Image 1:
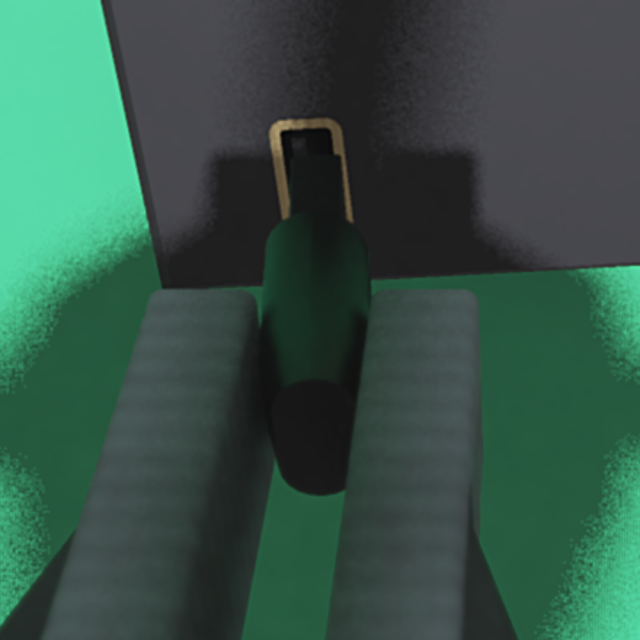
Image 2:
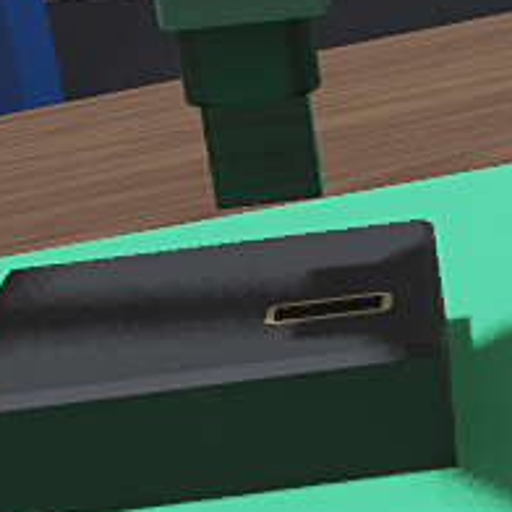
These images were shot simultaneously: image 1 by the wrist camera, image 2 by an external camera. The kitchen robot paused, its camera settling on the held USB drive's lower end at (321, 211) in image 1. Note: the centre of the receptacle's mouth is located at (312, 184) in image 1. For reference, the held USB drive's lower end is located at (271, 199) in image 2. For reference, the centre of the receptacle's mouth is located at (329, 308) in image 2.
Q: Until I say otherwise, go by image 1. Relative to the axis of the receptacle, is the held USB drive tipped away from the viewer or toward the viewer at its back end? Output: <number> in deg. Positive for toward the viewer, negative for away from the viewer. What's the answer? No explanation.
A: 1
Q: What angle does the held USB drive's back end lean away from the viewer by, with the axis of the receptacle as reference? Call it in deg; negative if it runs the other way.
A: -1
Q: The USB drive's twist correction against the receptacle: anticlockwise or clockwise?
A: The twist correction is anticlockwise.
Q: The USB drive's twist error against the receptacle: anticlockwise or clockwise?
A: The twist error is clockwise.
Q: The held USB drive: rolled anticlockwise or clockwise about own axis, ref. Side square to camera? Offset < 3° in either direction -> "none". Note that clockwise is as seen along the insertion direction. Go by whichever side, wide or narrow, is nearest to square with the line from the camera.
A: Anticlockwise
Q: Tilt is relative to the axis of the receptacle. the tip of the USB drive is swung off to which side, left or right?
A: left
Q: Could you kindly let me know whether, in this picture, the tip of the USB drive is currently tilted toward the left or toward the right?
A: The tip is tilted toward the left.
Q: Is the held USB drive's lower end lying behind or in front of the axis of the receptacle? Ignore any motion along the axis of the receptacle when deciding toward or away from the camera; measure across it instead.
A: In front
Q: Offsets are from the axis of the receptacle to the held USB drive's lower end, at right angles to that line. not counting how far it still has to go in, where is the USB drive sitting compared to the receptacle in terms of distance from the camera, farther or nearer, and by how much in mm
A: nearer, 5 mm
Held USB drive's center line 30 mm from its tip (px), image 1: (318, 411)
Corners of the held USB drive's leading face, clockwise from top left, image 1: (291, 155), (341, 152), (351, 265), (303, 267)
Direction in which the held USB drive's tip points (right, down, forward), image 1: [-0.09, -0.63, 0.77]
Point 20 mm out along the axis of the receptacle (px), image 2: (302, 141)
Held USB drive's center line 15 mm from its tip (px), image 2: (250, 70)
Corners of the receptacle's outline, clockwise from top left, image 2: (275, 308), (383, 294), (383, 308), (273, 322)
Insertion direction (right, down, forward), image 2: [0.09, 0.93, 0.35]
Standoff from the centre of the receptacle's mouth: 13 mm
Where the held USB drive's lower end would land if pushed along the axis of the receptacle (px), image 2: (288, 307)
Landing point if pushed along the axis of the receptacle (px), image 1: (329, 141)
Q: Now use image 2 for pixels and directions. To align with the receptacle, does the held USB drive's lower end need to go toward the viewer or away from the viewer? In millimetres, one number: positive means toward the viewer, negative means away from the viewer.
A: 3
